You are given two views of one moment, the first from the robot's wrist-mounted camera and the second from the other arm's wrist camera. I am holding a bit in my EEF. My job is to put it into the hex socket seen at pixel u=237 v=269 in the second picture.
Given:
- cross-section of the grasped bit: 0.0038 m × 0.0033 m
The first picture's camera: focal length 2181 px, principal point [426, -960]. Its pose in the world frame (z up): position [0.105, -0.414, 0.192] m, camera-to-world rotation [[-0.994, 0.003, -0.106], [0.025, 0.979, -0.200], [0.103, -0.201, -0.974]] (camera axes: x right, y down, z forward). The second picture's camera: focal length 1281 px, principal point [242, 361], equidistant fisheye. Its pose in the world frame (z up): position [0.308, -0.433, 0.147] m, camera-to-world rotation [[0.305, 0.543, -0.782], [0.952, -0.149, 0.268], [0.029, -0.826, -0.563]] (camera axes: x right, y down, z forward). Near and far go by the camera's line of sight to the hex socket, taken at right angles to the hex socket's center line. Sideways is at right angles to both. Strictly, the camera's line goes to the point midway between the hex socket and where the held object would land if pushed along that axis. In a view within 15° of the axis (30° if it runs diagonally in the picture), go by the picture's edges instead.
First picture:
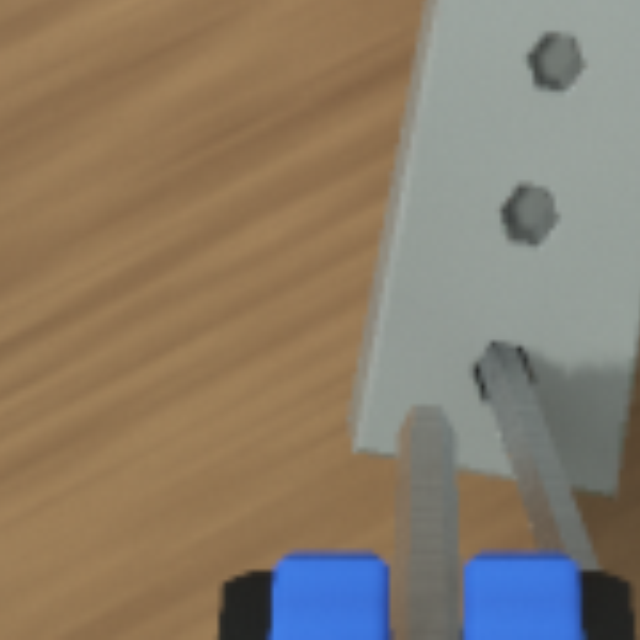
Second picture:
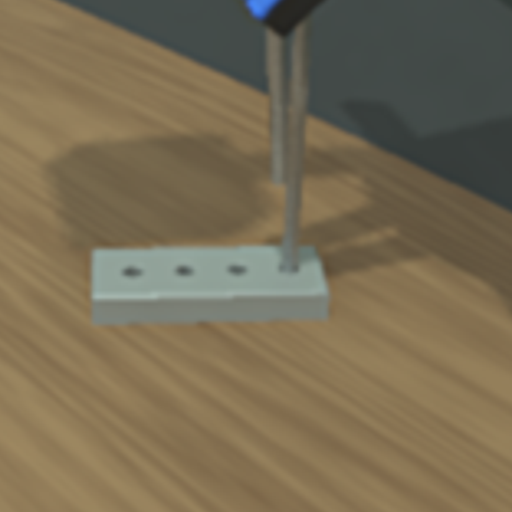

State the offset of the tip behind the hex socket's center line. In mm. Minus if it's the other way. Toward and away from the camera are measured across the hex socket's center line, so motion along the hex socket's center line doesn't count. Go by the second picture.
-8.9

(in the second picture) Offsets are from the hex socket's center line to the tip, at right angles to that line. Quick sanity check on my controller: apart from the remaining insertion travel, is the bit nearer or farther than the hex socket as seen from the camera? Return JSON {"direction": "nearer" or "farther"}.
{"direction": "nearer"}

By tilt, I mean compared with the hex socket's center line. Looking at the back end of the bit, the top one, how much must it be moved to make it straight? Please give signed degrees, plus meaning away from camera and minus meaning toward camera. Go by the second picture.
+7°

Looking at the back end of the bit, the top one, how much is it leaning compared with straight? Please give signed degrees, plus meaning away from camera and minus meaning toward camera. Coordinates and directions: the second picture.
-7°

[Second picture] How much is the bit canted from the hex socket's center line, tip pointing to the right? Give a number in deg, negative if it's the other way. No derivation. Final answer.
+3

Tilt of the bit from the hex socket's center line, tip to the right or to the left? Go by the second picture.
Right

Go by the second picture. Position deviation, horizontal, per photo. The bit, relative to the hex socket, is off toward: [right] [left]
Right
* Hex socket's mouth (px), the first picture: [530, 216]
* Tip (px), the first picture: [426, 432]
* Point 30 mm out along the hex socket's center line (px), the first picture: [599, 365]
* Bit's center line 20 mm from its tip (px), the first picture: [426, 541]
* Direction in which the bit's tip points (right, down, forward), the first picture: [0.00, 0.30, 0.96]
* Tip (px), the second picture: [280, 181]
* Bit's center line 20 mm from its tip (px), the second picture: [278, 94]
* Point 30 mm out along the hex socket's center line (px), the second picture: [241, 143]
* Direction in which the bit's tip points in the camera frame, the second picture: [0.03, 0.75, 0.66]
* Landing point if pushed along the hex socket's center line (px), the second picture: [274, 291]
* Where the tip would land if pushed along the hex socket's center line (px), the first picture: [392, 291]
